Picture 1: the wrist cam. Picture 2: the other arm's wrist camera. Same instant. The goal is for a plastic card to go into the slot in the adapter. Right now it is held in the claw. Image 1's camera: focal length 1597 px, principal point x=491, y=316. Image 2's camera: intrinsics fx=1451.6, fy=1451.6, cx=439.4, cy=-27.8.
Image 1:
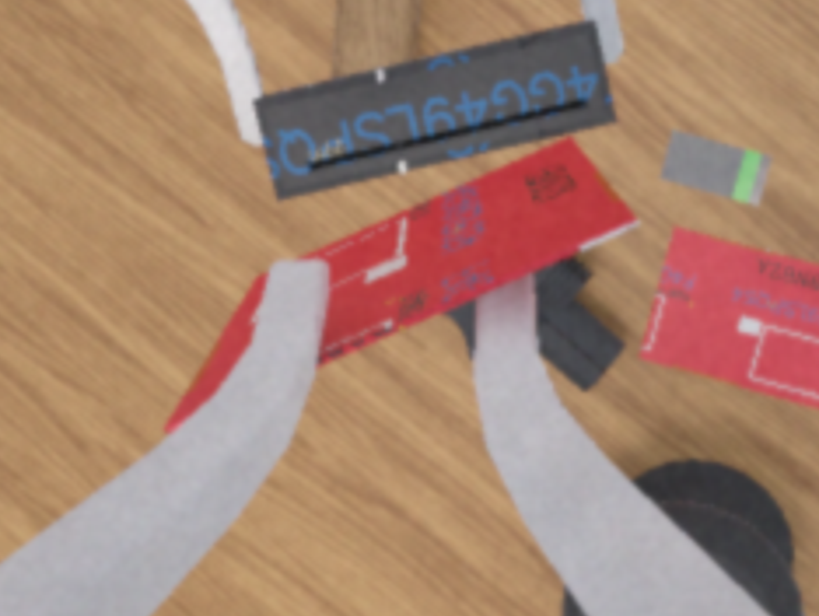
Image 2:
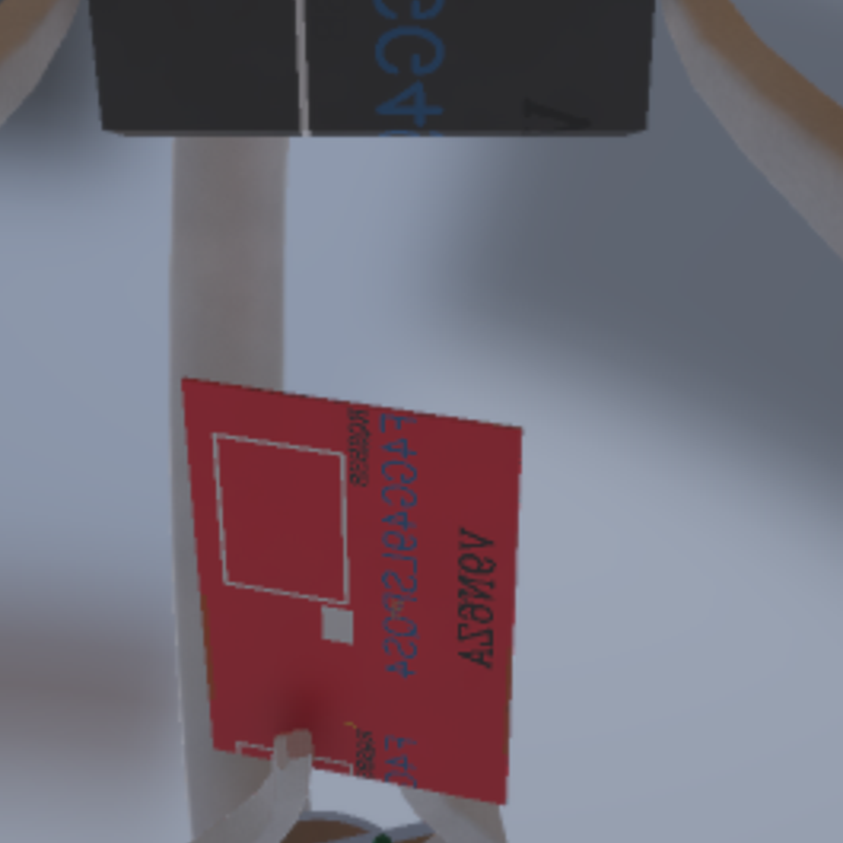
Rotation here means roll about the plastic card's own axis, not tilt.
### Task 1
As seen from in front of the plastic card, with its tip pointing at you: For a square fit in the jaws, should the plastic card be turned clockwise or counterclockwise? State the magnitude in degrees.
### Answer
counterclockwise, 26 deg

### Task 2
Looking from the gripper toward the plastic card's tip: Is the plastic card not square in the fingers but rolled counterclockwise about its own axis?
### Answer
yes

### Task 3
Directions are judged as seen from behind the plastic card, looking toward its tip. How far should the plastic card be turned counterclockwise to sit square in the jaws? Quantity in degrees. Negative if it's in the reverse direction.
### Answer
-26
